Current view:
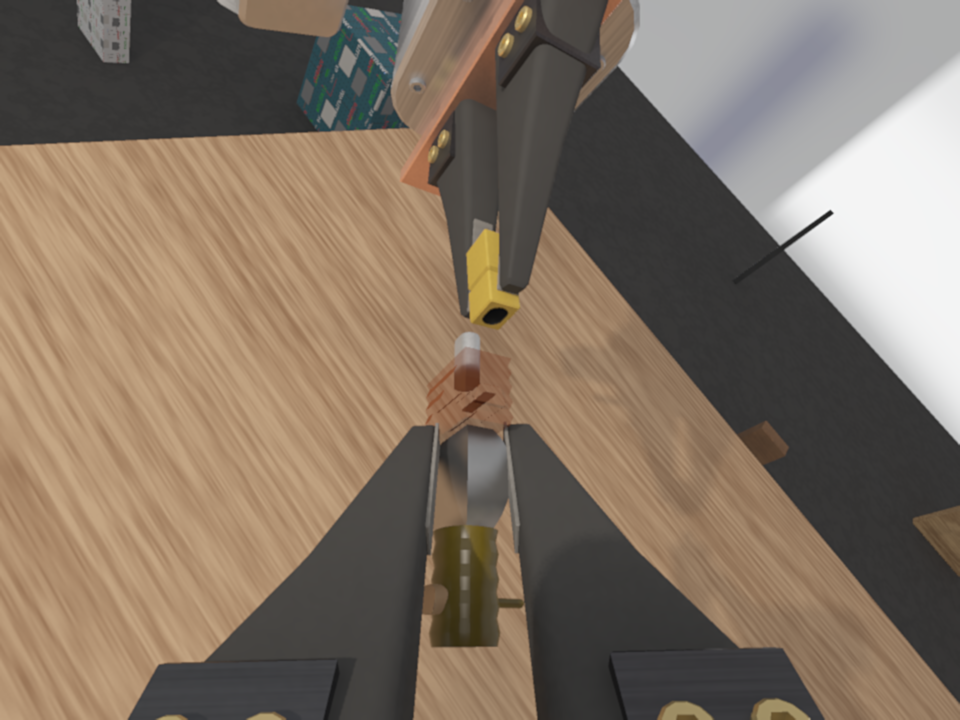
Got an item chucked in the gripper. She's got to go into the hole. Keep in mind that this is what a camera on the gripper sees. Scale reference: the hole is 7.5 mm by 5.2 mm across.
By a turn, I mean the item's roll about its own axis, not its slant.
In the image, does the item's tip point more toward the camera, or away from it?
Away
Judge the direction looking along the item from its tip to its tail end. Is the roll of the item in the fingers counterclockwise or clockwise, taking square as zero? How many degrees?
Counterclockwise, 27.8°
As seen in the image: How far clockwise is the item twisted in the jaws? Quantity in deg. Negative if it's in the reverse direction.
27.8
